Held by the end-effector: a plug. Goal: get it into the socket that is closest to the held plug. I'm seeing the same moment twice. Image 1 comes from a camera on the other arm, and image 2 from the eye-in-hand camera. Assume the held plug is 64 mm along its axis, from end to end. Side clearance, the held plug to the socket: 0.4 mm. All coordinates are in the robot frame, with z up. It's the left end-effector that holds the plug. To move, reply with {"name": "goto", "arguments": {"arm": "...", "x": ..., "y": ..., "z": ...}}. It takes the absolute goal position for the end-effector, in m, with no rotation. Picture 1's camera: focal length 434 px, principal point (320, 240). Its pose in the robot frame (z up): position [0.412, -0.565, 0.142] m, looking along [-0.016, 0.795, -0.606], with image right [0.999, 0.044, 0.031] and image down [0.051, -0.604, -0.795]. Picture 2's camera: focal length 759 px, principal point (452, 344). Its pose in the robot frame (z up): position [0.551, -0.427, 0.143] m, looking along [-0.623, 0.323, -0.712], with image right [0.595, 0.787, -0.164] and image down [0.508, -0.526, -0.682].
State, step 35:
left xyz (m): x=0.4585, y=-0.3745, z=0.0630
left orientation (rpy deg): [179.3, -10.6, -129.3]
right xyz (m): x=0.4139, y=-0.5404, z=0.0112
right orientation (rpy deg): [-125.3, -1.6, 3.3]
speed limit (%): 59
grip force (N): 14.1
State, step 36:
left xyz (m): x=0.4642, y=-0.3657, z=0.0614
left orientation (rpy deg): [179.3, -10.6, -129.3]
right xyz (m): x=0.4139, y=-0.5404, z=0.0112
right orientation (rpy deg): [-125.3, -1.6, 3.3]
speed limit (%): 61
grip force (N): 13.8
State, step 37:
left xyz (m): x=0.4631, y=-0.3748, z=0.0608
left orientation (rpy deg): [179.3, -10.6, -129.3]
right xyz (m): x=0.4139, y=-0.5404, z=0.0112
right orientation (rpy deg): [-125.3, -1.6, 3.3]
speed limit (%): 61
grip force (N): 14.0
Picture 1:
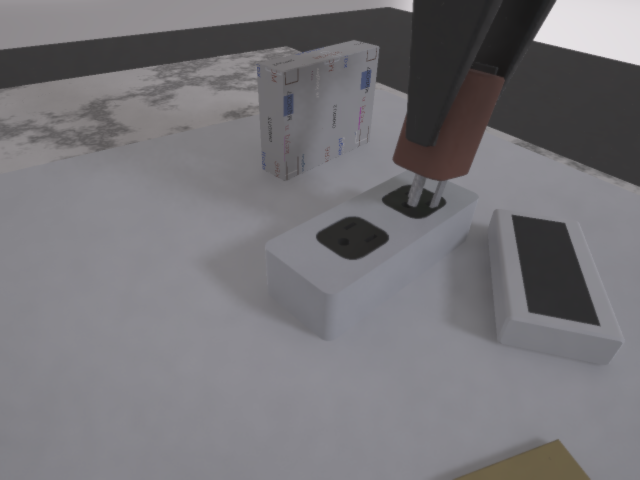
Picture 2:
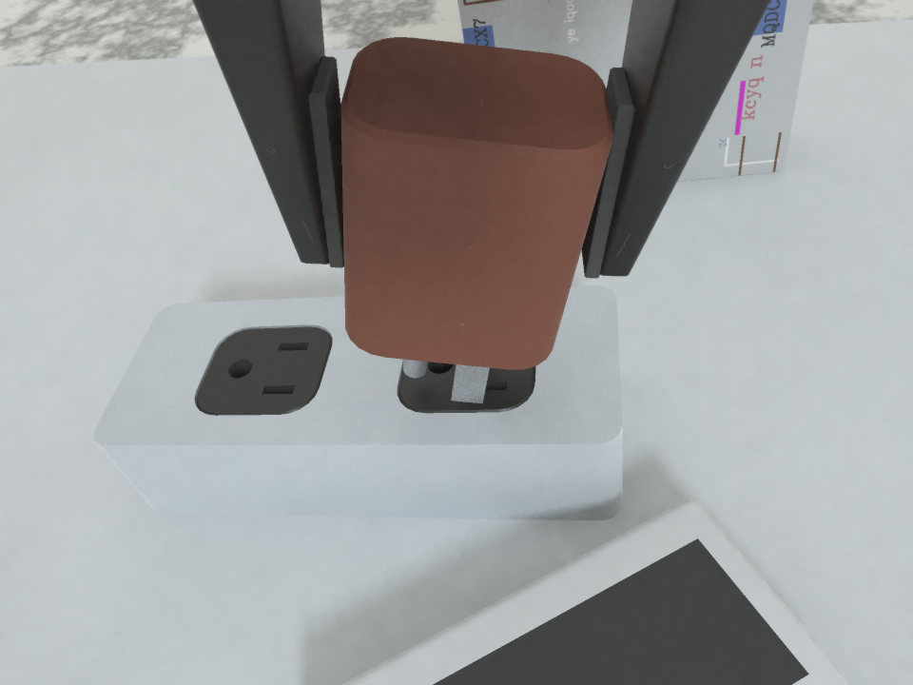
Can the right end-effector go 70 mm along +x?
{"name": "goto", "arguments": {"arm": "right", "x": 0.4839, "y": -0.5404, "z": 0.0112}}

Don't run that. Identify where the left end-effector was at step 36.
x=0.4642, y=-0.3657, z=0.0614
